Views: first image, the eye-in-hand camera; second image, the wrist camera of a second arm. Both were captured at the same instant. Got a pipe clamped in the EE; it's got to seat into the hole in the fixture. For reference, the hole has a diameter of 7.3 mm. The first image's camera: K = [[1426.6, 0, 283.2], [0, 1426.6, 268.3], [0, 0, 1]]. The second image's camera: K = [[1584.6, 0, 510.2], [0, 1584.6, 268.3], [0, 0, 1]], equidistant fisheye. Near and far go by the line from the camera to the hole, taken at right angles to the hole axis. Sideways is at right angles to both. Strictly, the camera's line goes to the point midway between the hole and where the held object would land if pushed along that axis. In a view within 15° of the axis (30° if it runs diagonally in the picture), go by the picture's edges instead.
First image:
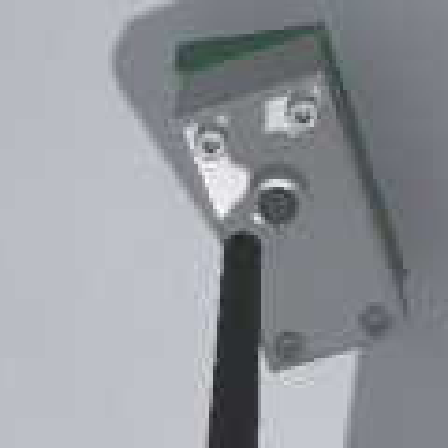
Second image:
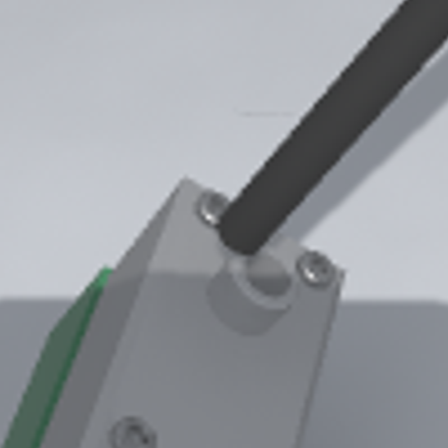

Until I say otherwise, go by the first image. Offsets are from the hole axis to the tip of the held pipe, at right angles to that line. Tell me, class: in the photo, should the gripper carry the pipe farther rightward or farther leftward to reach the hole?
It should carry it farther rightward.

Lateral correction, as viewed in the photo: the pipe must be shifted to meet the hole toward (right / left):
Right

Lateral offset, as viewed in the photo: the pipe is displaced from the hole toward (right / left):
Left

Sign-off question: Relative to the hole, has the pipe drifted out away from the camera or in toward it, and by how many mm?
Out away from the camera, 5.6 mm
